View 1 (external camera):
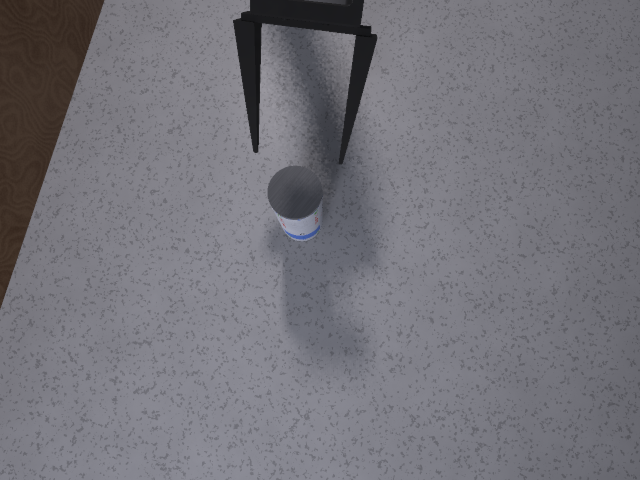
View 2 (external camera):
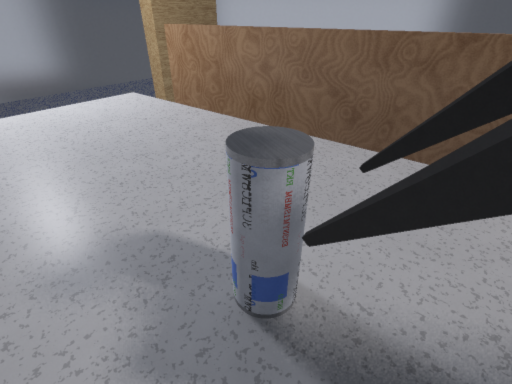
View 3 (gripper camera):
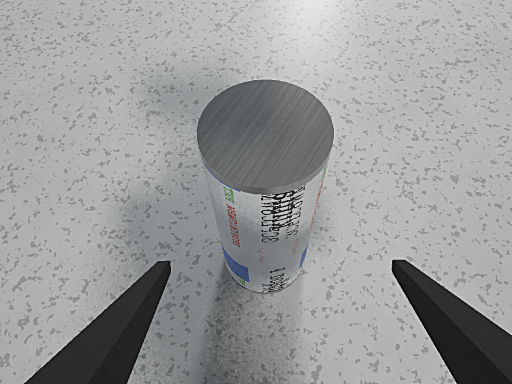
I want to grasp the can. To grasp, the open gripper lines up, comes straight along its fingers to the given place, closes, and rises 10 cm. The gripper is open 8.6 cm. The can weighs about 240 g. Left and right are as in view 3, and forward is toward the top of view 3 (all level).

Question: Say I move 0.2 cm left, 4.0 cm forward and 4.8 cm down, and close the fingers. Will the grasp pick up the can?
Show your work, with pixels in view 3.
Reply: Open fingertips: [192, 225] and [351, 224]
Their height above the table: 5.9 cm
Way in: clear.
The fingers overlap it by 3.2 cm from their tips.
Width at the pads: 5.2 cm
Once gripped, the pads press on it about 10° from head-on.
Weight: about 240 g
Center of mass: [264, 209]
The pads can hold that.
Answer: Yes
